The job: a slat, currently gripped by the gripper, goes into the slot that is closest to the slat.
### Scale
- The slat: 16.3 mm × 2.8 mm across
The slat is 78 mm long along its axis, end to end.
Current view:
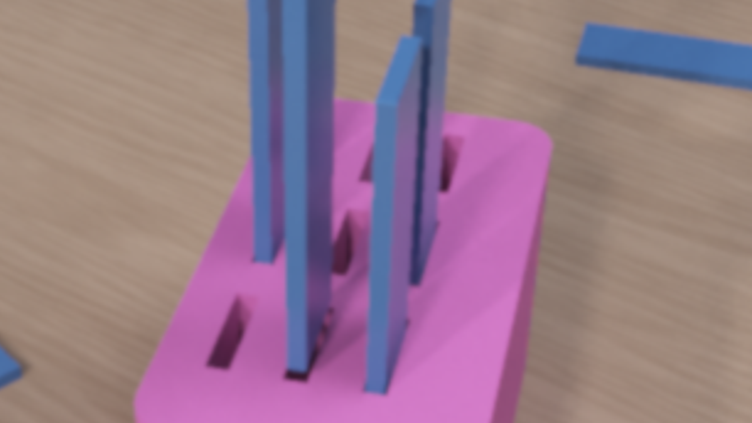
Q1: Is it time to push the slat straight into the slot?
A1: Yes. It's lined up and straight, so push it straight in.
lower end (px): (309,334)
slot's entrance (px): (309,342)
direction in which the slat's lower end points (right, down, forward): [0.01, 0.76, 0.64]
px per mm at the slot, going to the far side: 4.5
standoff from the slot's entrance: 1.7 mm
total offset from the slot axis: 0.2 mm
